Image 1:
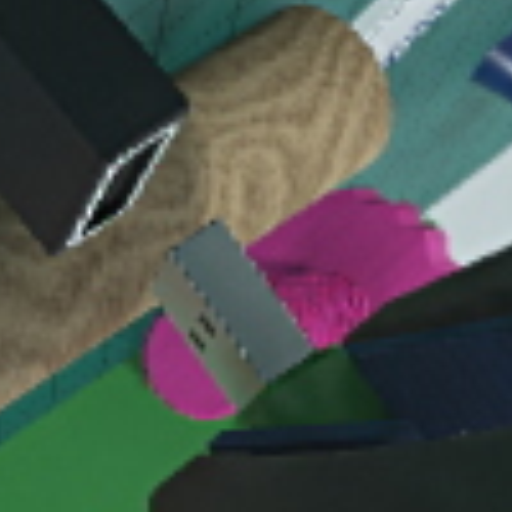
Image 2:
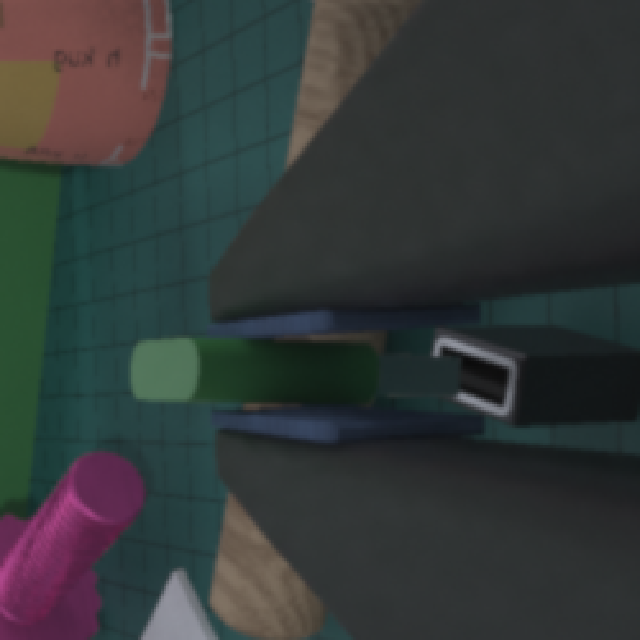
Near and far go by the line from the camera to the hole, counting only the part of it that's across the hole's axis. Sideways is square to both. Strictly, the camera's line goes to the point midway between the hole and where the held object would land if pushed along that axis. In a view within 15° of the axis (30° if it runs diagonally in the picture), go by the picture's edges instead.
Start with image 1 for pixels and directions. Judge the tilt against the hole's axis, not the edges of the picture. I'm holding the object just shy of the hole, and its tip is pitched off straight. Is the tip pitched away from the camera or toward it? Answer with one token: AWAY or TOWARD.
TOWARD
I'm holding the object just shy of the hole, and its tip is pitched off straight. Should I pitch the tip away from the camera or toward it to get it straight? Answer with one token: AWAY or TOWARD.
AWAY
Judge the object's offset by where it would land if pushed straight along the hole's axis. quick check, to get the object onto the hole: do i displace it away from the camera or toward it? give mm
away from the camera, 1.1 mm
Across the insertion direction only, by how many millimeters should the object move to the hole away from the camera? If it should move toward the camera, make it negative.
+1.1 mm
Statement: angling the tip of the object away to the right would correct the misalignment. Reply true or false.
false
